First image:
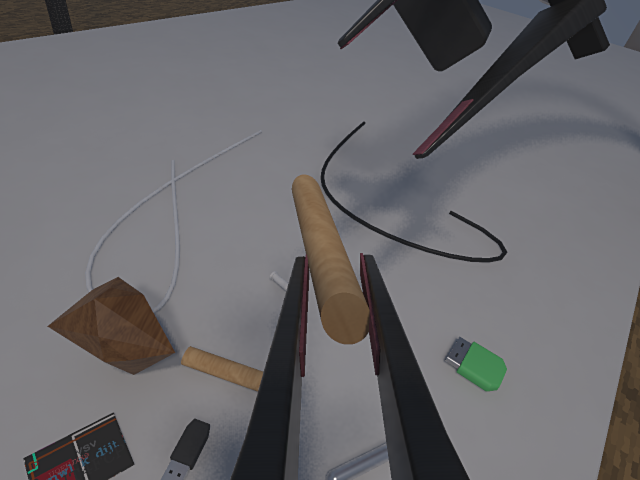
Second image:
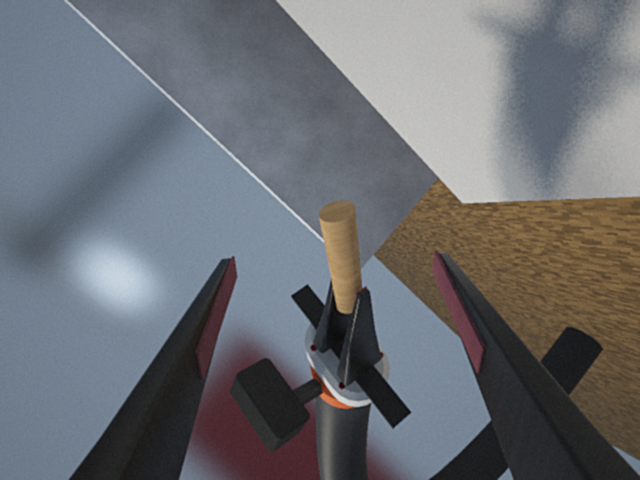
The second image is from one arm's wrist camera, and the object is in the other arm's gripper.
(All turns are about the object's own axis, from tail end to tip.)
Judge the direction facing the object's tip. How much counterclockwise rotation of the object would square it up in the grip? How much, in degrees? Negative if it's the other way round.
18.1
